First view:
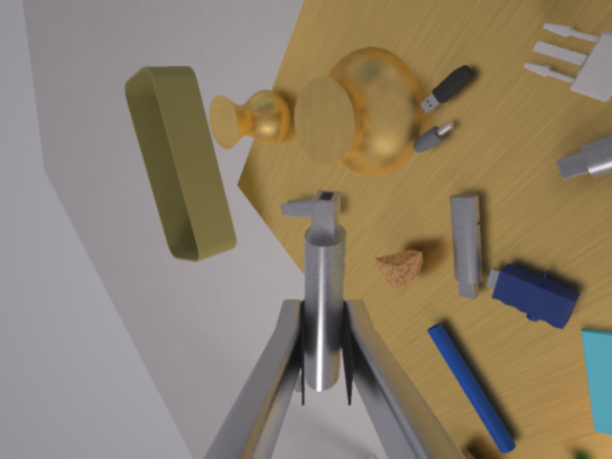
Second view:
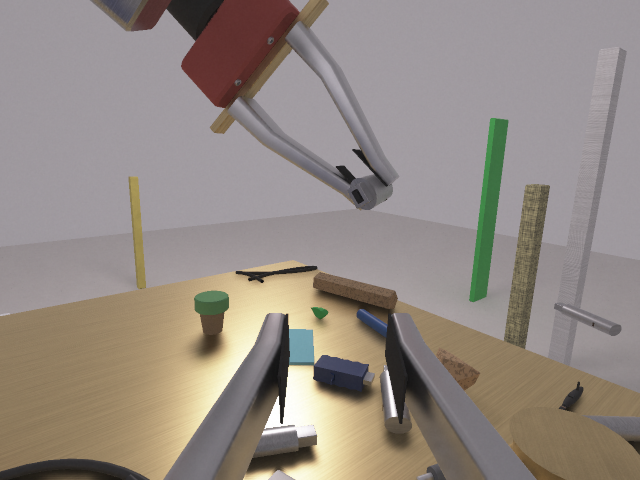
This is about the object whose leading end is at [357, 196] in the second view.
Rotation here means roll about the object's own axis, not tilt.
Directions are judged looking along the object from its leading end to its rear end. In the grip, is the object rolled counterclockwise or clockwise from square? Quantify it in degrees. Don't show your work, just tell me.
Clockwise, 13 degrees

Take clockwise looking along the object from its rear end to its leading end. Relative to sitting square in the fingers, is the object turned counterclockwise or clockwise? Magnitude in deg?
Counterclockwise, 13 degrees

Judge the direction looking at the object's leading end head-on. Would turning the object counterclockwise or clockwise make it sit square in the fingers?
Counterclockwise

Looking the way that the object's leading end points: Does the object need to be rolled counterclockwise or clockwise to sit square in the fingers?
Clockwise
